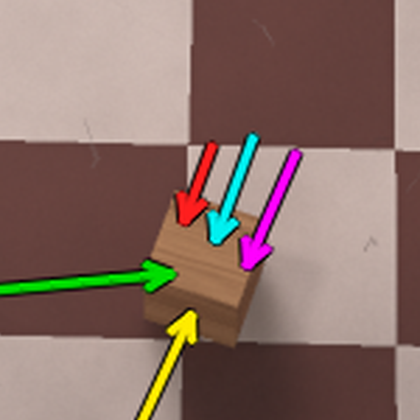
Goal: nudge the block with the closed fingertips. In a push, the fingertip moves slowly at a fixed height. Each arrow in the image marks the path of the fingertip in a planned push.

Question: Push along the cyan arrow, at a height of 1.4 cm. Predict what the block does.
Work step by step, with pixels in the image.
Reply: The push goes from [253, 137] to [215, 239].
In the image, it goes mostly down.
The center of mass is at [205, 270].
The push's line passes through the center of mass.
Pushing down, through the center of mass, slides it with almost no turn.
Answer: It slides along with almost no turn.
